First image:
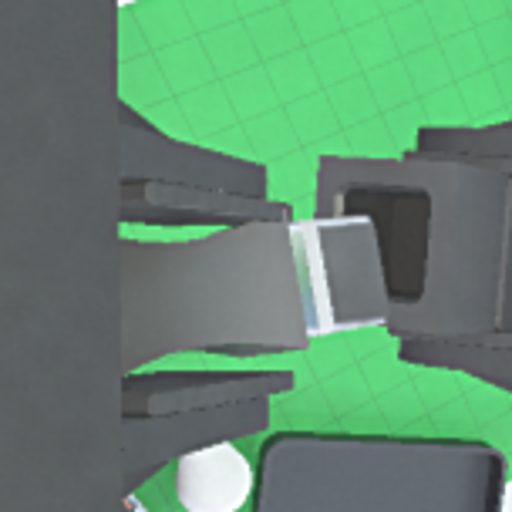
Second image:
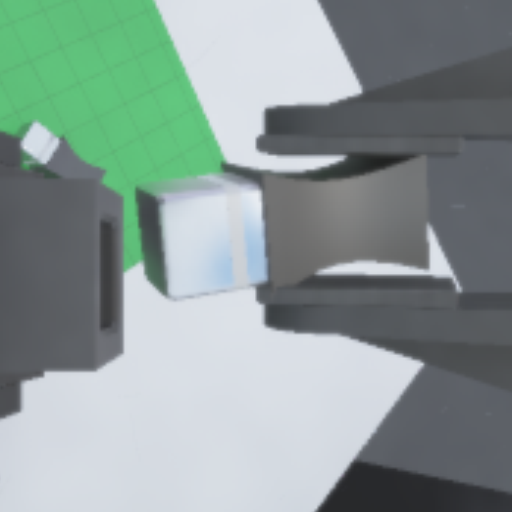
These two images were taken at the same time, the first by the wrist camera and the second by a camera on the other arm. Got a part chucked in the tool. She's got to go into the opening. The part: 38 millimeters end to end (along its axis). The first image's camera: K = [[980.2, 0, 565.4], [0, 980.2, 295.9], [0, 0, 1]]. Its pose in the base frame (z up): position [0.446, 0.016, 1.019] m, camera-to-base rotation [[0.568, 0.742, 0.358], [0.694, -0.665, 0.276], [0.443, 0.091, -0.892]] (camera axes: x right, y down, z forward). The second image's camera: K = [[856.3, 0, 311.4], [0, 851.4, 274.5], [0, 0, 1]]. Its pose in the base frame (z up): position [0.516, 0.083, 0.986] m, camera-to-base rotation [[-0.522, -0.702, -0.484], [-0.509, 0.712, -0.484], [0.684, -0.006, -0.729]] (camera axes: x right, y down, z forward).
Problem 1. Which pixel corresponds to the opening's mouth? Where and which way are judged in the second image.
(110, 275)
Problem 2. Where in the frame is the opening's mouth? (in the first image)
(378, 242)
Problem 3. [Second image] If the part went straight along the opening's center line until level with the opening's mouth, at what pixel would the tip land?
(110, 240)
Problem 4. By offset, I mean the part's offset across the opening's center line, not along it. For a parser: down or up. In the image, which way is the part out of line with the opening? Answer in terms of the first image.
down
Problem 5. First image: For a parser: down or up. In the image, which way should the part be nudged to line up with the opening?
up
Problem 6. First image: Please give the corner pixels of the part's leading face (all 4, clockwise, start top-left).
(317, 232), (372, 216), (390, 319), (334, 328)
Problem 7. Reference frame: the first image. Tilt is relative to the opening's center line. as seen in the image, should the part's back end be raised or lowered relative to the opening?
it should be raised.
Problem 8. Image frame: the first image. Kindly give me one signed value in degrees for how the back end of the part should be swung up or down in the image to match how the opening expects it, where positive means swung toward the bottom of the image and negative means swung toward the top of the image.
-8°
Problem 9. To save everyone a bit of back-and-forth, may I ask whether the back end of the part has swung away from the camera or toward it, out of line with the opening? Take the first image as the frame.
Away
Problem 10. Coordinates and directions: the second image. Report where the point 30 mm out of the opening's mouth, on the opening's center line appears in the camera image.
(333, 275)
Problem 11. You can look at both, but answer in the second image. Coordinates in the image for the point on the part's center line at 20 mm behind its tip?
(287, 221)
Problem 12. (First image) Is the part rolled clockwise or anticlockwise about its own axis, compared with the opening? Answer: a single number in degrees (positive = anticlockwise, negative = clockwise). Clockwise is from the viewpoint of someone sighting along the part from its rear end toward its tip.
14
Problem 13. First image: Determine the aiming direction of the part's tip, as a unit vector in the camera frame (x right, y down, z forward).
[0.69, -0.13, 0.72]
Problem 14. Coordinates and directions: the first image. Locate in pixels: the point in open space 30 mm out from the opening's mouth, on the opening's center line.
(221, 230)
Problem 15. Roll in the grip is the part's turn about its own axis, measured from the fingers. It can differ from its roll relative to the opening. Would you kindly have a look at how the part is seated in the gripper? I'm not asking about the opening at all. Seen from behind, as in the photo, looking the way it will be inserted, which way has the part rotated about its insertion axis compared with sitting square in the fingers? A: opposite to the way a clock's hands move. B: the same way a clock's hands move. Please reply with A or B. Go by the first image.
A
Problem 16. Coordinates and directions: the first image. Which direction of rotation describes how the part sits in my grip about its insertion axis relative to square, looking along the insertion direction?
Counterclockwise
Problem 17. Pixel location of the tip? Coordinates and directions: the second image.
(151, 241)
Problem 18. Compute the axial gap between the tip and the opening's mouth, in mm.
5 mm
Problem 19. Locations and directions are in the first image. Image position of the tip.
(352, 274)
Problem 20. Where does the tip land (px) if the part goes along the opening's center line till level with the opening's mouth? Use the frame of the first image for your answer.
(376, 274)
